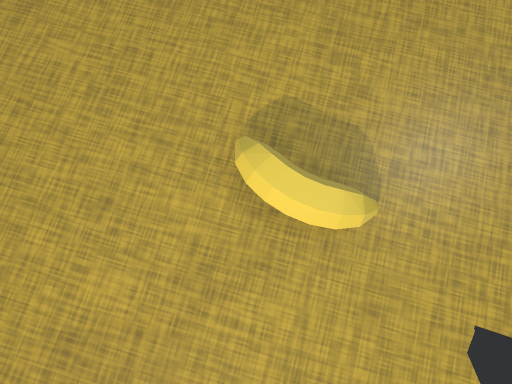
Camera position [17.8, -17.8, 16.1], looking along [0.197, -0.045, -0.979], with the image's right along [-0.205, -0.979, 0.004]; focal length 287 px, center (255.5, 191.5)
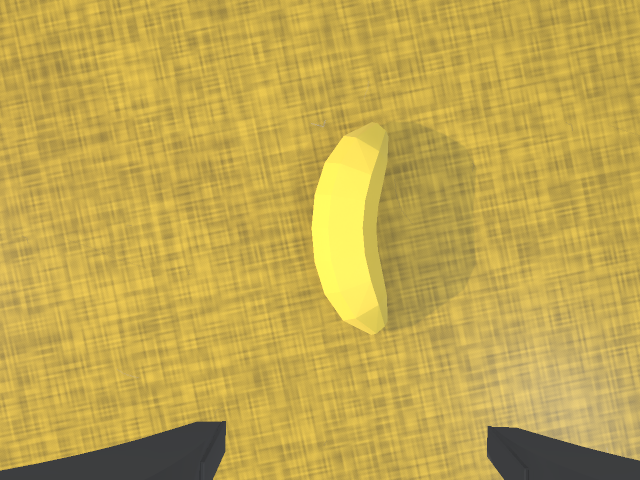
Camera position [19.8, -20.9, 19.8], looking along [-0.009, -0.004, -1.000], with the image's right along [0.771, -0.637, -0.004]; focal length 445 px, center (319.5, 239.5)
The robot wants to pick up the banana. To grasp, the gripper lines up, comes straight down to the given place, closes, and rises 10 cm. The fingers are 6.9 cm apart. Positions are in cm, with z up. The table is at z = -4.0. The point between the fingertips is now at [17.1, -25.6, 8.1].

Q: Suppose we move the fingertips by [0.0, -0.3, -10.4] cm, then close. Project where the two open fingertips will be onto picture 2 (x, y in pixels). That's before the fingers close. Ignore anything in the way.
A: [273, 346] and [411, 349]

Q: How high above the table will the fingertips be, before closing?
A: 1.6 cm

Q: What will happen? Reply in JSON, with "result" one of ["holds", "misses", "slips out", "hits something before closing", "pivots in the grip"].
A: {"result": "misses"}
